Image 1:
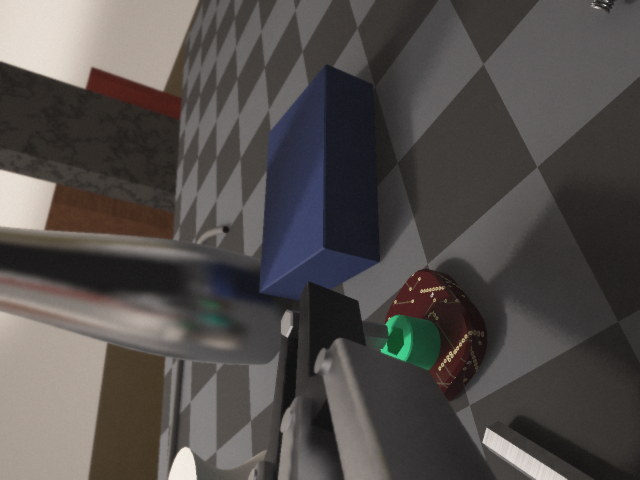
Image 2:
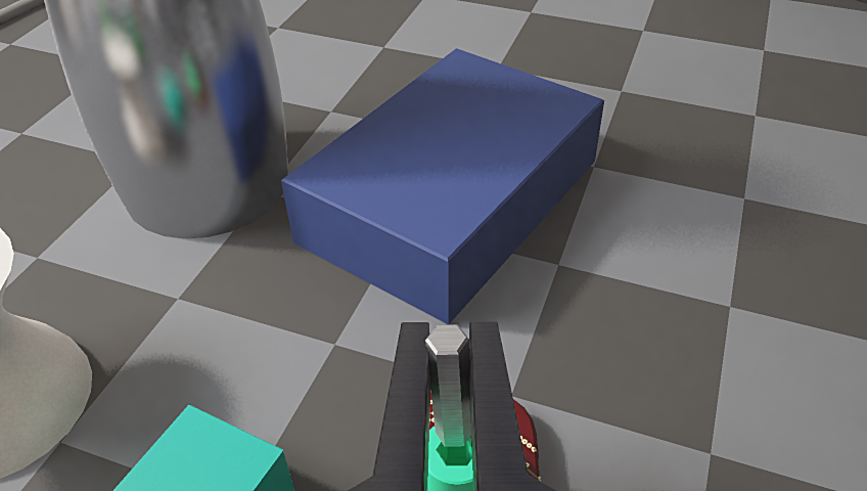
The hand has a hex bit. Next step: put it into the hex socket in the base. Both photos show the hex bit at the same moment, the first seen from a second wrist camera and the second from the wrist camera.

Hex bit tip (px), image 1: (382,336)
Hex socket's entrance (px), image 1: (395,340)
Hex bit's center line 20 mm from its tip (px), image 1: (321,327)
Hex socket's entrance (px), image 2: (457,449)
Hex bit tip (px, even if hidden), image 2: (454,433)
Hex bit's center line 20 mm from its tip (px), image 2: (449,374)
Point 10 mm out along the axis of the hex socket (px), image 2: (457,422)
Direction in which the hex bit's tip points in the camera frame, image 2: [0.05, 0.72, 0.69]
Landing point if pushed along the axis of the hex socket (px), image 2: (454,441)
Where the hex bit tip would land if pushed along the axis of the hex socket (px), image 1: (391,337)

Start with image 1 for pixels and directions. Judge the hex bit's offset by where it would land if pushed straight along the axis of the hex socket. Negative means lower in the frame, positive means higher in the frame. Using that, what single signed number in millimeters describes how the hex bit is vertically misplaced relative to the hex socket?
+0.7 mm

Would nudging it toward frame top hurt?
Yes

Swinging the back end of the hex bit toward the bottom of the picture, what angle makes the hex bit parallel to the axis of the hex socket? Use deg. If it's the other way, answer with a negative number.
-2

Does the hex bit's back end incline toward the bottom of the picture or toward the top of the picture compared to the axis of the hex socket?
Down

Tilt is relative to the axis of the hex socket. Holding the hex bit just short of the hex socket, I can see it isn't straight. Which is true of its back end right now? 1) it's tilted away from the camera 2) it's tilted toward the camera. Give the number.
1

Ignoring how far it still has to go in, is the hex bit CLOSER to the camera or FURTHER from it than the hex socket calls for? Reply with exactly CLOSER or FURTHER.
FURTHER
